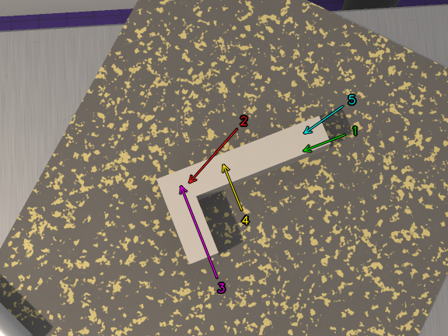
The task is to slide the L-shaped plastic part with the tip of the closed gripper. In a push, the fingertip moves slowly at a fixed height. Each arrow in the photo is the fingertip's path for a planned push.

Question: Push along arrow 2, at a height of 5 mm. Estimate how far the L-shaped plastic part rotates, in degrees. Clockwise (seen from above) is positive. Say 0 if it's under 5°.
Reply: -10
